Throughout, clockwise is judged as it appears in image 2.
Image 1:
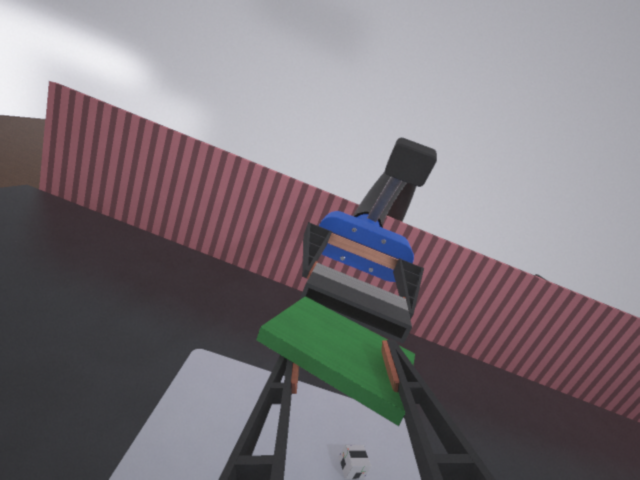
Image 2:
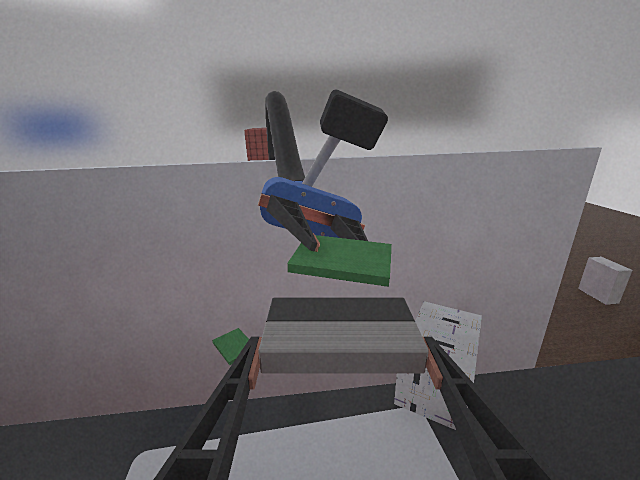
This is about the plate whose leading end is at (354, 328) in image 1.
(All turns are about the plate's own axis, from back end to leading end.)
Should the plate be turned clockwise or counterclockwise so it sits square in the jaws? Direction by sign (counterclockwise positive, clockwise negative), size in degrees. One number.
-21
